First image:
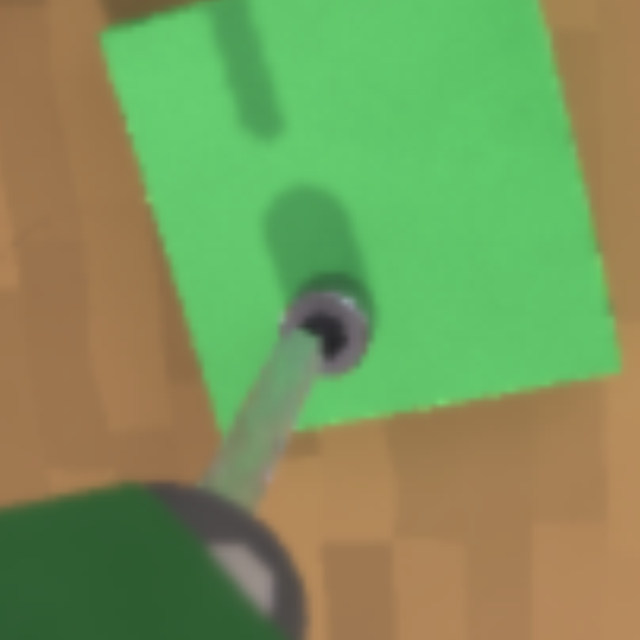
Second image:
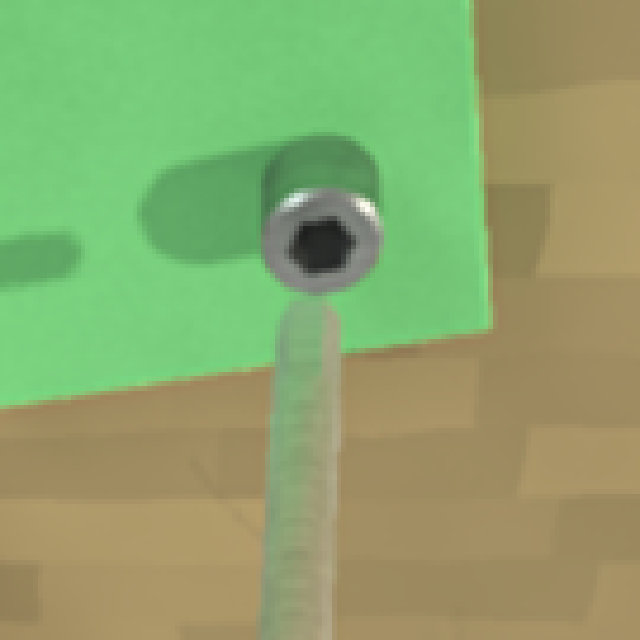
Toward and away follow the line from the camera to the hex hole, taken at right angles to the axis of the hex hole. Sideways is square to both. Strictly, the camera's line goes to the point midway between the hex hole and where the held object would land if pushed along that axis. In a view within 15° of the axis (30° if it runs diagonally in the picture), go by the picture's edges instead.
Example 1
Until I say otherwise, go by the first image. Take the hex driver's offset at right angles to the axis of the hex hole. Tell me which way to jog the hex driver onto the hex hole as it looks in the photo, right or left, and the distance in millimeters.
Right, 2 millimeters
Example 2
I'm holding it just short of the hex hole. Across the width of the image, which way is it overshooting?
To the left.
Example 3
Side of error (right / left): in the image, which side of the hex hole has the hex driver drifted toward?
Left
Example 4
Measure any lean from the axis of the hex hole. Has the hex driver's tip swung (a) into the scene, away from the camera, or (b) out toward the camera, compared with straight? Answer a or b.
a
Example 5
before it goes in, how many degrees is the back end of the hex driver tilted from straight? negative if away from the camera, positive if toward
+3°
